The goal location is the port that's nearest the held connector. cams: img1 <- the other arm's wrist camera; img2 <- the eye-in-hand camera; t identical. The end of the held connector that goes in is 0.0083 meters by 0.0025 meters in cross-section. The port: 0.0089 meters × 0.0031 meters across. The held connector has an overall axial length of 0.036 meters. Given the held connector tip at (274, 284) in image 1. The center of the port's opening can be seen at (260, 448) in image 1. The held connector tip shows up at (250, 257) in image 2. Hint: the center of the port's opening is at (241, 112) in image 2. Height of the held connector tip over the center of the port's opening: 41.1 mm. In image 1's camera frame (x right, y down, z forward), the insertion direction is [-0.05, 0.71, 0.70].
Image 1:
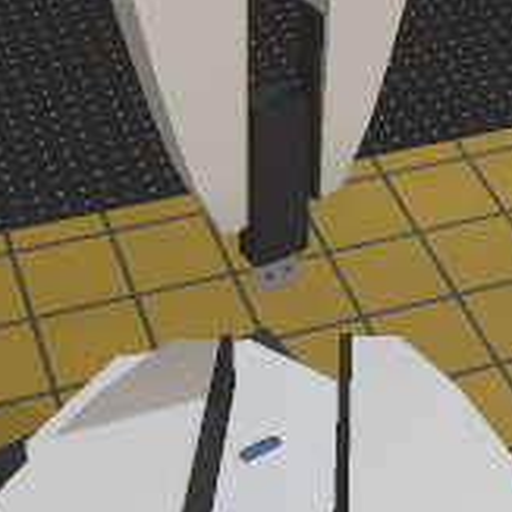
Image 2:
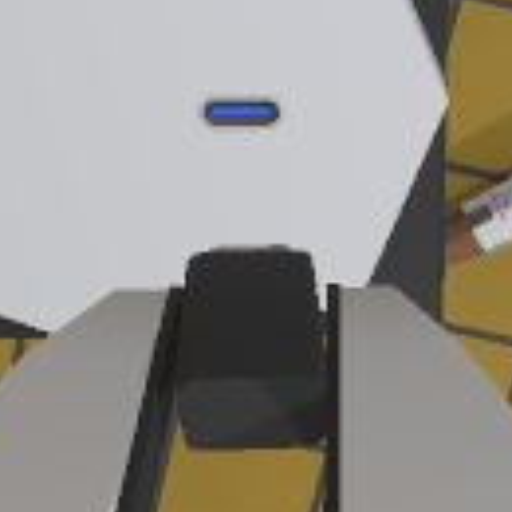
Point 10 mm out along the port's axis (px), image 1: (259, 413)
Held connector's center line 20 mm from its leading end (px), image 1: (273, 184)
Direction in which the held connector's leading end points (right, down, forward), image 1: [-0.04, 0.79, 0.62]
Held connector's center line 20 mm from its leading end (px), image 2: (251, 333)
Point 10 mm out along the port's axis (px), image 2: (236, 141)
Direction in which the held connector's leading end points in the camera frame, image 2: [-0.08, -0.32, 0.95]
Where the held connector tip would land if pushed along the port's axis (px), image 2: (268, 116)
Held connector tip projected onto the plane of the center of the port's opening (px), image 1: (275, 443)

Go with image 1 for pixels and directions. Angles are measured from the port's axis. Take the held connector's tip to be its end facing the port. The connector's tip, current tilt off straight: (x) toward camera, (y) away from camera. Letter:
x

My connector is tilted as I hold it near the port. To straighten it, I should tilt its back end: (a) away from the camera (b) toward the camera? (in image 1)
b

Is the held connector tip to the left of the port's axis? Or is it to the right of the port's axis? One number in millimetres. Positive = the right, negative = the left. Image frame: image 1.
3.0

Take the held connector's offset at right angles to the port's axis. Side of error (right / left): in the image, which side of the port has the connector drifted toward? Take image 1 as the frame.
Right

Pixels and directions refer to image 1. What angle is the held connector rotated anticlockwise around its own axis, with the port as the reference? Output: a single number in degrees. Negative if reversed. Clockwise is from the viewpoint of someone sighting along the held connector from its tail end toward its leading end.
0

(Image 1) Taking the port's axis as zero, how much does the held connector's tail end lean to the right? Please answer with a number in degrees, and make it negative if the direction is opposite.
0
